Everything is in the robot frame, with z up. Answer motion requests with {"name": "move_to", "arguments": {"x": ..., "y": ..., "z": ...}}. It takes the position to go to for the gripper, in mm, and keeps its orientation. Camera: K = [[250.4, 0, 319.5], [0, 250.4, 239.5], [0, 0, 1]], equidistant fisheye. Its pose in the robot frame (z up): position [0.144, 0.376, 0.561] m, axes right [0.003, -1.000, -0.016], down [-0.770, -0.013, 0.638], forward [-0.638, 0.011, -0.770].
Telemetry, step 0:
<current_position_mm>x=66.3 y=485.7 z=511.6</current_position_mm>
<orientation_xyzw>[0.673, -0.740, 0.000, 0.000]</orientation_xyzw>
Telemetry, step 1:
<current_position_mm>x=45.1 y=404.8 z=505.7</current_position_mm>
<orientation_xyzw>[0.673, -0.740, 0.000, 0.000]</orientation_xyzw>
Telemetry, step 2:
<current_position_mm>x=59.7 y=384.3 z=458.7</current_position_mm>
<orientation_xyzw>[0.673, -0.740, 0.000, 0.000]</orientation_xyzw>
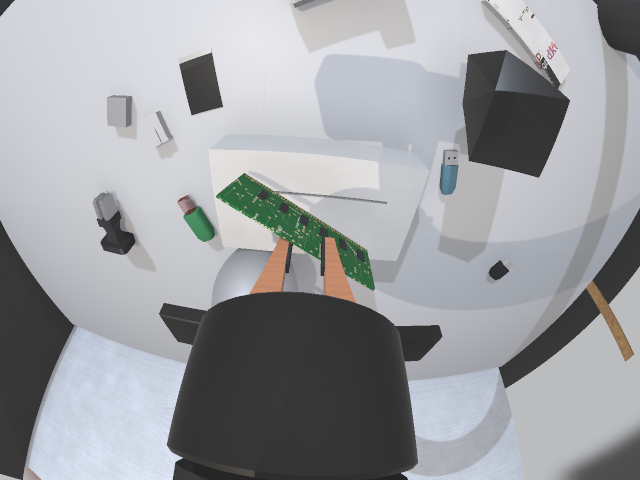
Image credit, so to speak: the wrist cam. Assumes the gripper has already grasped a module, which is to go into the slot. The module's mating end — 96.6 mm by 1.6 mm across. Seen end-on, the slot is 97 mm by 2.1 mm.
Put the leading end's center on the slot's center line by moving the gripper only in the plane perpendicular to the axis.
{"name": "move_to", "arguments": {"x": 66.0, "y": 378.5, "z": 458.7}}
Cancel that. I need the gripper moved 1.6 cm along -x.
{"name": "move_to", "arguments": {"x": 43.7, "y": 384.3, "z": 458.7}}
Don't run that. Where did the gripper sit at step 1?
x=45.1 y=404.8 z=505.7
